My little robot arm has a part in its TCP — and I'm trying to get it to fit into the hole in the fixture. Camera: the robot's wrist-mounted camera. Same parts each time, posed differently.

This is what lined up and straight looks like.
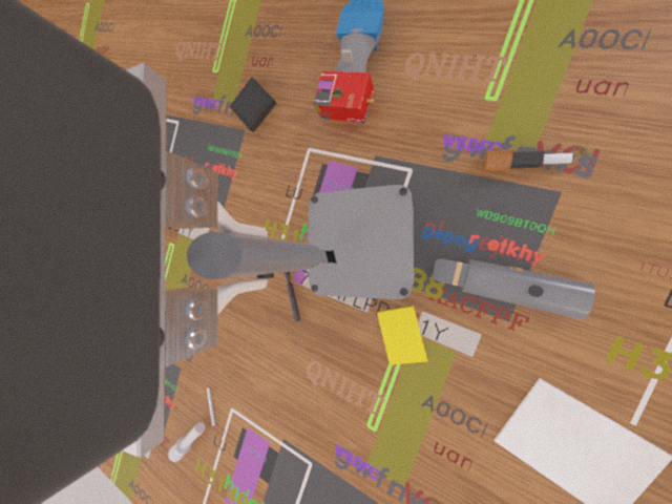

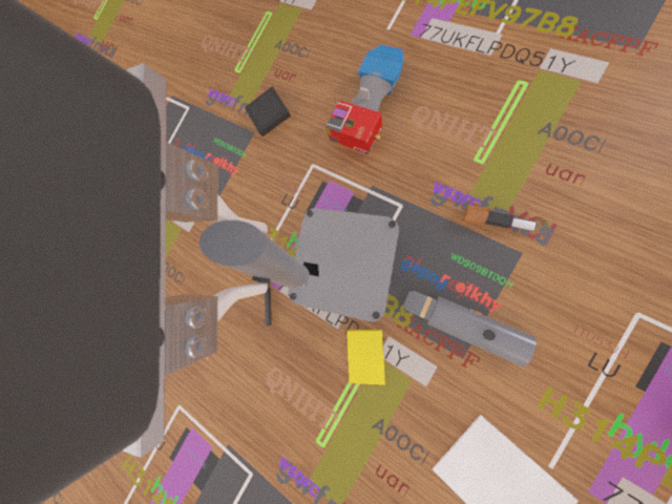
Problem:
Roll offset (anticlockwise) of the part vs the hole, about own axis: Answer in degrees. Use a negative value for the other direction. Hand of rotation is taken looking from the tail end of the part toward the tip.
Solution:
2
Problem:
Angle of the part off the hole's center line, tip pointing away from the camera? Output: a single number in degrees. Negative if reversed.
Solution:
6
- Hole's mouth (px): [310, 268]

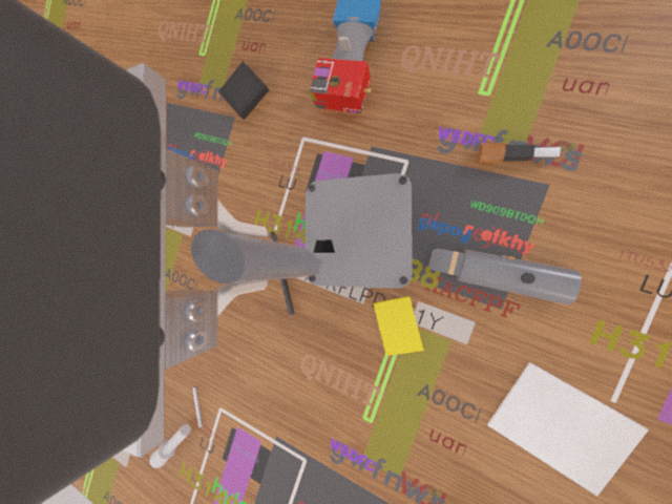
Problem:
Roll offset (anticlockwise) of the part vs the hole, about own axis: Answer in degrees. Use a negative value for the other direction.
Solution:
-30
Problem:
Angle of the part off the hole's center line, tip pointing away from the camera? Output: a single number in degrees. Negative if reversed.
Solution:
-1
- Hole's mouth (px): [323, 246]
